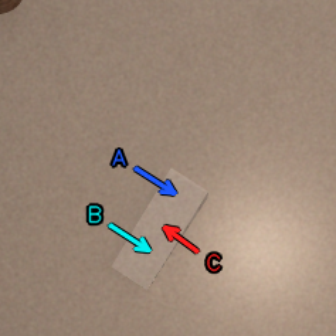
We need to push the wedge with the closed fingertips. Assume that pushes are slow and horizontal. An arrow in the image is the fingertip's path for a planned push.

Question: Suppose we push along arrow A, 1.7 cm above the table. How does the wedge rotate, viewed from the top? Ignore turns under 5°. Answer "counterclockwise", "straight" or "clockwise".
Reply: clockwise
